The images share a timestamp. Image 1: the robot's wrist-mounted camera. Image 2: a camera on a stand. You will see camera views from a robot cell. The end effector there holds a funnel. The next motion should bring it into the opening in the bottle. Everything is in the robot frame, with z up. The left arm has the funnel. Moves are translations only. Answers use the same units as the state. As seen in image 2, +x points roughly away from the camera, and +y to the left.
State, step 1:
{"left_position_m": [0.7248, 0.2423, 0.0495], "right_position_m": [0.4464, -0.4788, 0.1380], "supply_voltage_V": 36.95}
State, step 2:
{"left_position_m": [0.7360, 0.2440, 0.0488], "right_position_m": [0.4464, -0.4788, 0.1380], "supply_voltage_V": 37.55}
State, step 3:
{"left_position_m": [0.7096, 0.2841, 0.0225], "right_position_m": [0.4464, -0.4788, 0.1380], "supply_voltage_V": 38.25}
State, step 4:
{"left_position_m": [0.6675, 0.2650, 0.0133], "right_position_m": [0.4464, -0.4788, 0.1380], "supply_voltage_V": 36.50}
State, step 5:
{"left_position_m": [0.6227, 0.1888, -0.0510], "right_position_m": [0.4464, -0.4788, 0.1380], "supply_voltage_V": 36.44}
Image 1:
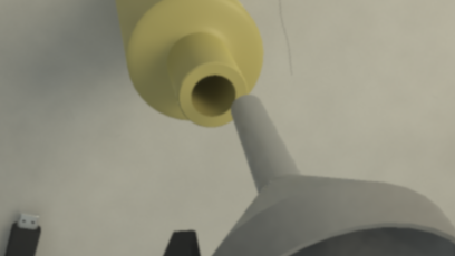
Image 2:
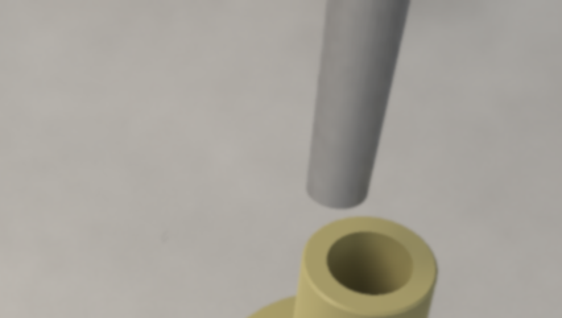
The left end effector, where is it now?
[0.6227, 0.1888, -0.0510]
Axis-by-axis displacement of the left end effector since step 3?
[-0.0869, -0.0953, -0.0735]
